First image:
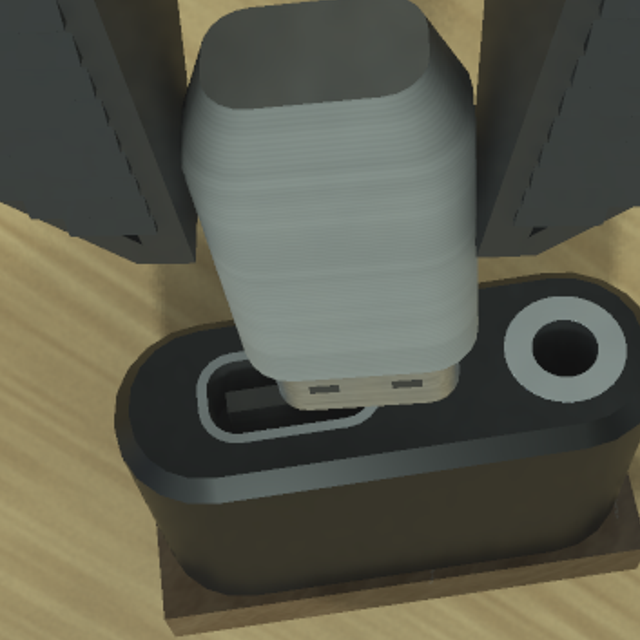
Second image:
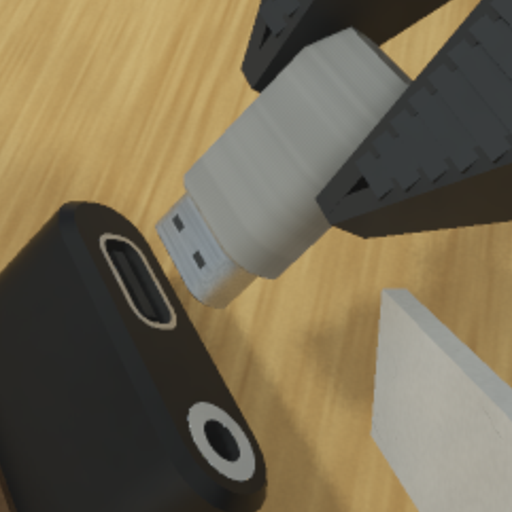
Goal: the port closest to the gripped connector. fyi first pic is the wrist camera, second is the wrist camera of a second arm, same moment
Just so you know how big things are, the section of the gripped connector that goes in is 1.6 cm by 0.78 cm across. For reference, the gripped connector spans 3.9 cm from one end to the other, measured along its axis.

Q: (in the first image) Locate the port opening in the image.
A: [288, 389]

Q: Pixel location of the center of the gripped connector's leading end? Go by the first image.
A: [368, 369]

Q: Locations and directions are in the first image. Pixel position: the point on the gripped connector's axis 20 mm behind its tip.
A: [345, 235]

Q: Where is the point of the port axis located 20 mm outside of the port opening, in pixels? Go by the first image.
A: [267, 281]

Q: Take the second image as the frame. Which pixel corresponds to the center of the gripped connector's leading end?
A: [188, 265]

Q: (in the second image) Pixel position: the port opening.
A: [137, 280]

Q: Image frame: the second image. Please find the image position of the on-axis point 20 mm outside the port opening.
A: [223, 197]

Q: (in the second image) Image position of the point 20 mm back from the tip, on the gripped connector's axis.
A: [287, 167]

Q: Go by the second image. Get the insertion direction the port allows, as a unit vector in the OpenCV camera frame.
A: [-0.61, 0.67, 0.43]

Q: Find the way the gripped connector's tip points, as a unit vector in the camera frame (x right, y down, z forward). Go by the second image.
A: [-0.61, 0.70, 0.37]

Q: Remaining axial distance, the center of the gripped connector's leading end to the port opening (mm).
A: 12.5 mm

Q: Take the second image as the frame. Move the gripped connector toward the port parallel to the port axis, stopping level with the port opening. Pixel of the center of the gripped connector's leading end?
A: [133, 317]

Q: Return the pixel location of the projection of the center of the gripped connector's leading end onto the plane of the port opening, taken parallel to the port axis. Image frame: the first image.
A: [372, 429]

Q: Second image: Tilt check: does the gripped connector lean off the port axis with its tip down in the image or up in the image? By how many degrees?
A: 1° down

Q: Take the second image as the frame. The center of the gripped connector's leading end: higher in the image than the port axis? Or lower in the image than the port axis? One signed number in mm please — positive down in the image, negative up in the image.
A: 3.6

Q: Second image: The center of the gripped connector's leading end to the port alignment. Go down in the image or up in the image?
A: up

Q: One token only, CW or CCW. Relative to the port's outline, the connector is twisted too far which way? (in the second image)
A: CW

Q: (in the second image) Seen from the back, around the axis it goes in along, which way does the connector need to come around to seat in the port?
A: Counterclockwise

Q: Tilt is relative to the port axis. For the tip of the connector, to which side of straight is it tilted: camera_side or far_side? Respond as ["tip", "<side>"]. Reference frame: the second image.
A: ["tip", "camera_side"]

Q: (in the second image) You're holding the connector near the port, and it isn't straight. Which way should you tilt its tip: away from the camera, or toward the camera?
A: away

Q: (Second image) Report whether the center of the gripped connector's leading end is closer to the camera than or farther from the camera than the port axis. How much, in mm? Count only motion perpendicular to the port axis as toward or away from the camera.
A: 8.8 mm closer

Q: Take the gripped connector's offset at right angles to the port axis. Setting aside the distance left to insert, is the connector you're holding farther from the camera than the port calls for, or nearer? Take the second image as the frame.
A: Nearer
